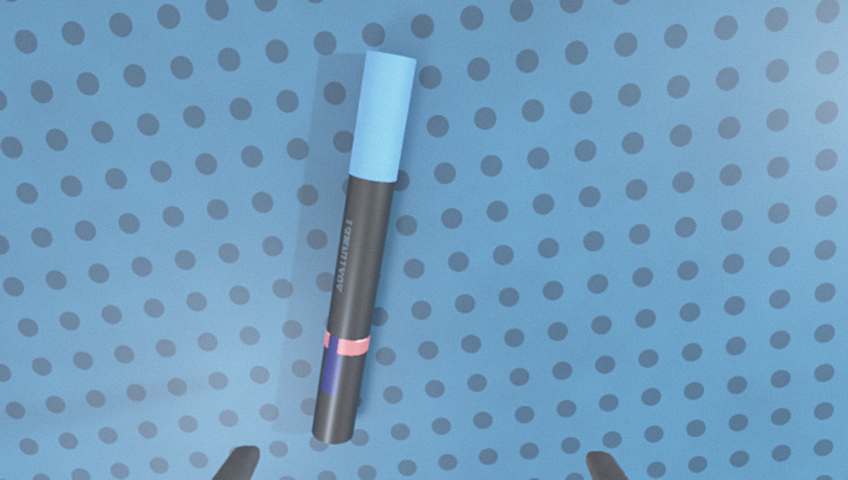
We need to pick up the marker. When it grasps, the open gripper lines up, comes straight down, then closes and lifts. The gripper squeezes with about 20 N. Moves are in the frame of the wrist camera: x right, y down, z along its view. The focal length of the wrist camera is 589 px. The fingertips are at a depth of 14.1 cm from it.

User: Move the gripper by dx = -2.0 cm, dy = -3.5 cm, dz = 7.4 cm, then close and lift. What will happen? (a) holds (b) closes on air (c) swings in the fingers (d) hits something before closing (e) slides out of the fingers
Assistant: a

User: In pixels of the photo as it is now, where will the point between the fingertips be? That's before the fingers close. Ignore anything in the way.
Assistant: (368, 285)
